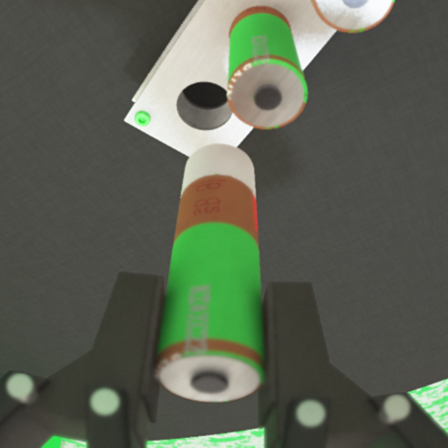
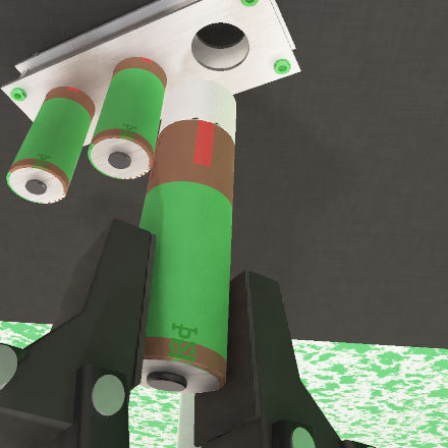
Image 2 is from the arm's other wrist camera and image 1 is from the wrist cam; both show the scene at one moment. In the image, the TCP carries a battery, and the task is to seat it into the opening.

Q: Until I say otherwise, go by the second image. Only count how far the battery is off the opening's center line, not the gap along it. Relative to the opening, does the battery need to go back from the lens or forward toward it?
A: Back from the lens, 4 mm.
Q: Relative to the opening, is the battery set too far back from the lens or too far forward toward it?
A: Too far forward toward the lens, 4 mm.
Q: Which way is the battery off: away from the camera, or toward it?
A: toward
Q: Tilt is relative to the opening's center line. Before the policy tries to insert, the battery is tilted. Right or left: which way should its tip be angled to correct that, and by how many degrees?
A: Left, 2.4 degrees
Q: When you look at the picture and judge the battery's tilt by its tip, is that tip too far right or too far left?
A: The tip is too far right.
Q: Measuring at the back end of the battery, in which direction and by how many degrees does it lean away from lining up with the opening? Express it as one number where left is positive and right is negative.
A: +2.4°
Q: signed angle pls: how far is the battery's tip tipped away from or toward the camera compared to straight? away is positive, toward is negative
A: -3.5°
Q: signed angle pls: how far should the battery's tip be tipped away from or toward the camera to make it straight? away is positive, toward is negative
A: +3.5°
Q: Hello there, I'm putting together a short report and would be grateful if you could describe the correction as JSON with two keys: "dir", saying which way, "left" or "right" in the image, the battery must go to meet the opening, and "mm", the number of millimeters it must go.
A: {"dir": "right", "mm": 6}
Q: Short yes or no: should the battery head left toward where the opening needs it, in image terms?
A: No
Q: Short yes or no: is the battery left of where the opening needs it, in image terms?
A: Yes
